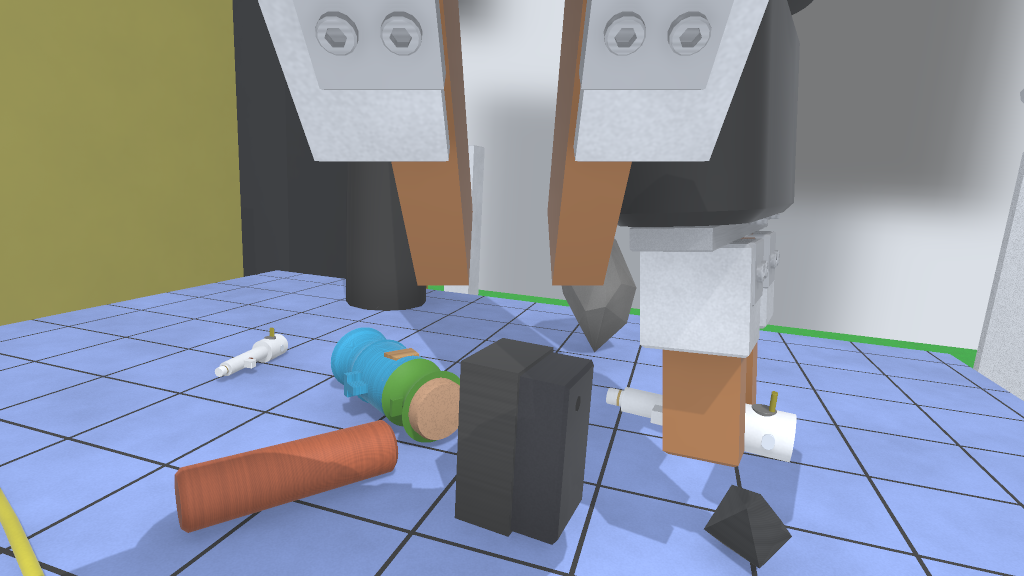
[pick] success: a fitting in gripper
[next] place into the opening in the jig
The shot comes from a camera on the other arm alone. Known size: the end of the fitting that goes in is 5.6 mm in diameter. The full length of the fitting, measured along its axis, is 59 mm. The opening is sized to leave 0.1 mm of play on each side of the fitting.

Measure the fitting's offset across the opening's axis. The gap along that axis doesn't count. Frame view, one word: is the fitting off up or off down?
up

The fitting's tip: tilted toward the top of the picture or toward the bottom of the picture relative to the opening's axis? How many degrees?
1 degree up

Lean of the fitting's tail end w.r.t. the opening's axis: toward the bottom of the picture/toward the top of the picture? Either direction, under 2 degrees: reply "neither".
neither

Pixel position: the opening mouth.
[578, 403]

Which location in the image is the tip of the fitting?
[608, 395]

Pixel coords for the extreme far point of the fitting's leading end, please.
[609, 395]

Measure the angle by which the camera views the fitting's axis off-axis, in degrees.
78

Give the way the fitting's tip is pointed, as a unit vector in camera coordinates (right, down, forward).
[-0.90, -0.14, 0.42]

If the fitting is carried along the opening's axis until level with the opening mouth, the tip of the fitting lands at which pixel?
[582, 389]

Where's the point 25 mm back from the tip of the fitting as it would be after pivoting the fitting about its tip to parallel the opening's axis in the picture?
[681, 411]
